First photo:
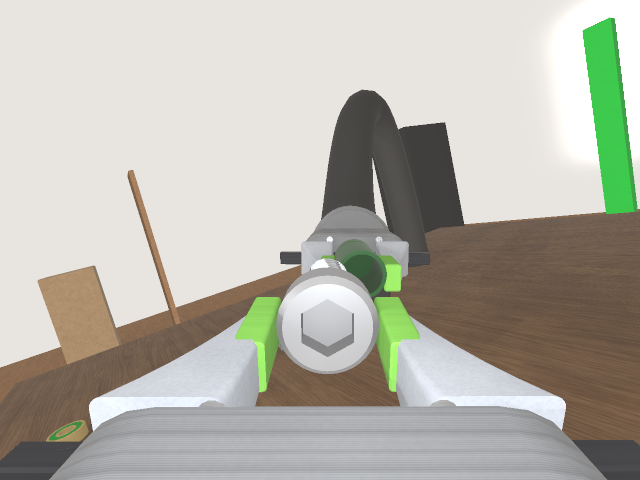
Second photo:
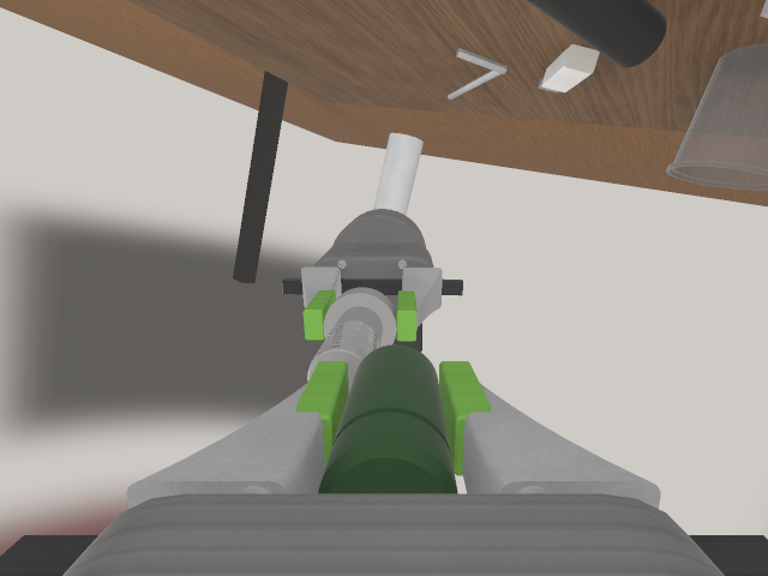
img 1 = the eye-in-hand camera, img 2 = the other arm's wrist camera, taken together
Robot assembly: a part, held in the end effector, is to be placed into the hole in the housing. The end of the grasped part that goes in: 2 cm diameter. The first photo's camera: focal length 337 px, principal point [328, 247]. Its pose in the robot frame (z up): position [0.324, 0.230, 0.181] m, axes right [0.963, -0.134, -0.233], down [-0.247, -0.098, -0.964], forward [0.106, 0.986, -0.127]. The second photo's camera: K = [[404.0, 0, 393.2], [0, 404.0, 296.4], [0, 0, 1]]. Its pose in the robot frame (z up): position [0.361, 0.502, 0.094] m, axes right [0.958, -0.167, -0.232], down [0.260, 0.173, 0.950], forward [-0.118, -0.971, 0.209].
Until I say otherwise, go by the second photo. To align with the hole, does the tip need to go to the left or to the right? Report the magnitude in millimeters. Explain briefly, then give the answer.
Tip at [339, 380], hole at [396, 384]
Gap along the axis ≈ 0.1 mm
Pushed straight in, it lands at [339, 380]
Its miss has a component of 56.6 px to the left
Scale that way ≈ 3.39 px/mm
Offset = 56.6 / 3.39 = 16.7 mm
So: right, 16.7 mm
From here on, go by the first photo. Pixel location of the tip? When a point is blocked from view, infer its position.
[327, 277]
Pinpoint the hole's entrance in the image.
[361, 275]
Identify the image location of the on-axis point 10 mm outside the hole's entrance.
[363, 279]
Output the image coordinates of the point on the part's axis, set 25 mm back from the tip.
[327, 290]
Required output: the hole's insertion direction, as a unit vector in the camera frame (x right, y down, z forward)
[0.00, -0.14, 0.99]
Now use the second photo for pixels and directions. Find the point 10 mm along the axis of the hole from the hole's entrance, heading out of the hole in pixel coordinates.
[397, 371]
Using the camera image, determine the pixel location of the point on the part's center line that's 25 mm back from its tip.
[350, 351]
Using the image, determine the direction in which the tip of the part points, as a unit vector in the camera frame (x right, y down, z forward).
[-0.04, 0.21, -0.98]
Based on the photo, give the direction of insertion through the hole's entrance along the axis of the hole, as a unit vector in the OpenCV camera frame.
[-0.04, 0.21, -0.98]
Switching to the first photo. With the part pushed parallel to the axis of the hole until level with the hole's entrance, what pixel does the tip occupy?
[327, 277]
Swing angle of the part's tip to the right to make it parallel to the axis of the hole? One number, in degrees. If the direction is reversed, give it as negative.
0
